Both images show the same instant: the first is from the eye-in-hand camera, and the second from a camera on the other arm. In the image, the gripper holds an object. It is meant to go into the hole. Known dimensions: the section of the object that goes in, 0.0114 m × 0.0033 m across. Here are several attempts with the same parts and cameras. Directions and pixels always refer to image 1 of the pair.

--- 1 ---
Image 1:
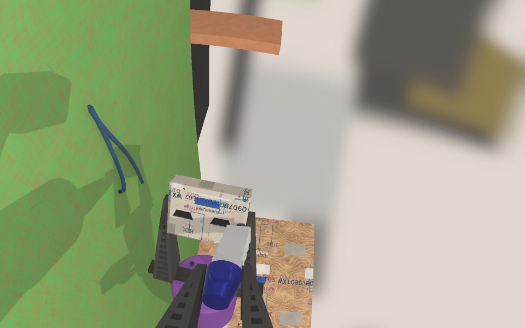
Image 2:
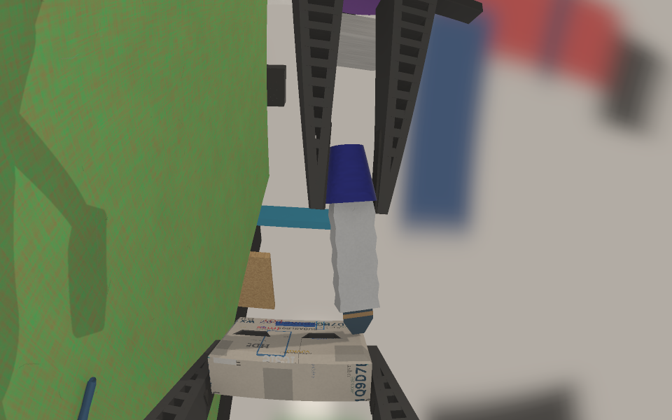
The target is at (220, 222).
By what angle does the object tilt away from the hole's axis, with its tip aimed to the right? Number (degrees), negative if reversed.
5
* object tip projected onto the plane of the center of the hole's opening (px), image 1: (241, 224)
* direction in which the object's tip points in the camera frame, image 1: [0.10, -0.30, 0.95]

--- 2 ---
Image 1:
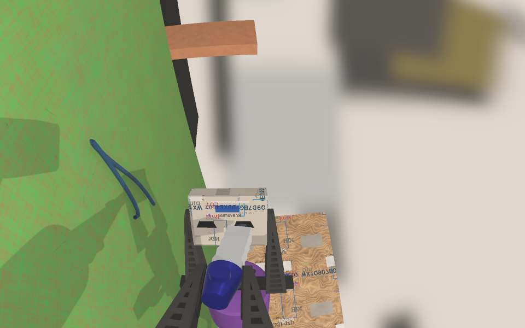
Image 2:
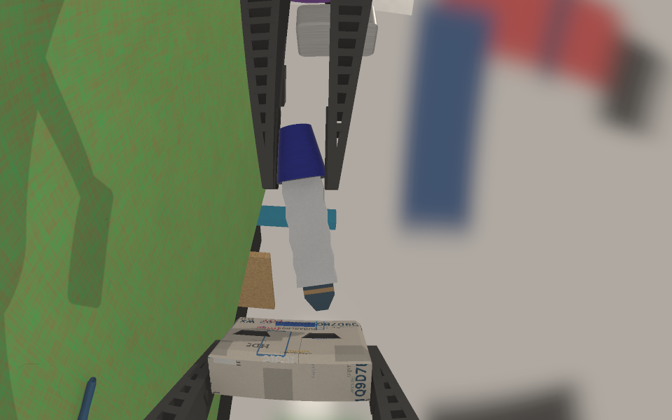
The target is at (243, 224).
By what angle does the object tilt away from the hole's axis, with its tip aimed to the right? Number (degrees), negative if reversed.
9
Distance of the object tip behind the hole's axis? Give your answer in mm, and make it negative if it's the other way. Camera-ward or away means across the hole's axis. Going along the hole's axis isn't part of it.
-5
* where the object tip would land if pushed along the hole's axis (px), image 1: (243, 218)
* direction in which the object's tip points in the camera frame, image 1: [0.12, -0.29, 0.95]

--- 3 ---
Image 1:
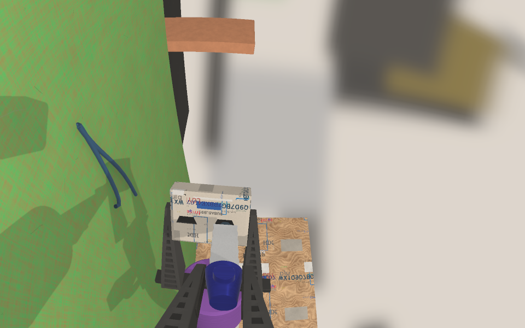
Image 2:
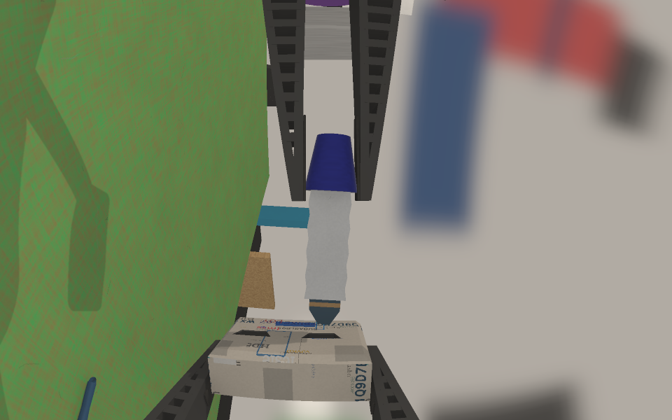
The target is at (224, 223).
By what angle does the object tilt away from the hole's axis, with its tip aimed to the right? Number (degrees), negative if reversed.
-2
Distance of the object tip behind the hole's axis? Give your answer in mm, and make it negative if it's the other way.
-3
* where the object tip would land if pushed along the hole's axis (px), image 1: (225, 219)
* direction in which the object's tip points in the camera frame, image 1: [-0.10, -0.32, 0.94]

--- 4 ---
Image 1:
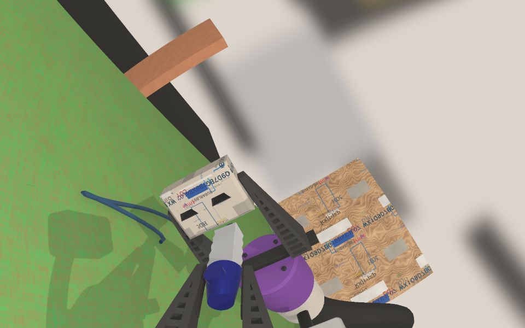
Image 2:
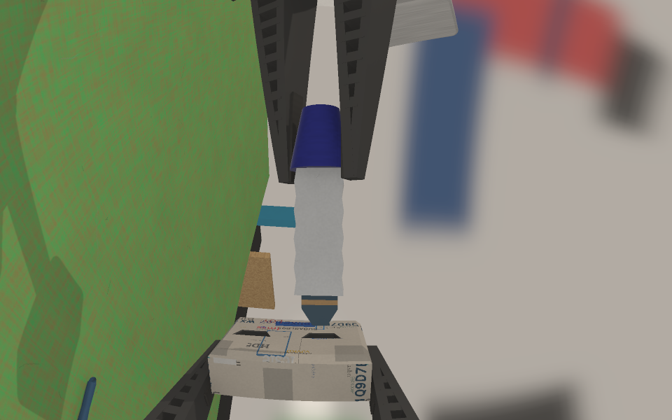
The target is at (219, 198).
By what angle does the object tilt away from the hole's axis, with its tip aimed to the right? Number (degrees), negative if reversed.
2
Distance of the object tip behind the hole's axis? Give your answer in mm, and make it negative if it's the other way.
13
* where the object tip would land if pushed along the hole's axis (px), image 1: (230, 216)
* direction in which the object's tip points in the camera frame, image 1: [-0.04, -0.29, 0.96]
